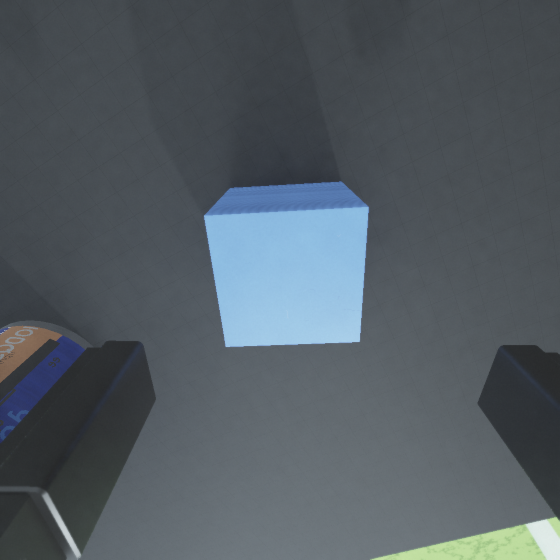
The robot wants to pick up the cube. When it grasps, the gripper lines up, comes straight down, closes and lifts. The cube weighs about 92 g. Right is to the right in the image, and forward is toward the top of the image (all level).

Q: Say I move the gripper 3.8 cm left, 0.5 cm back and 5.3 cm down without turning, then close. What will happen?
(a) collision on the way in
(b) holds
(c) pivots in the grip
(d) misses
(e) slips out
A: a

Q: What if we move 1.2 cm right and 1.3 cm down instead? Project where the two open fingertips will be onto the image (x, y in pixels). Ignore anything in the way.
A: (200, 345) and (499, 348)

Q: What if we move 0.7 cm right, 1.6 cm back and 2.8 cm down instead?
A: (201, 353) and (451, 356)
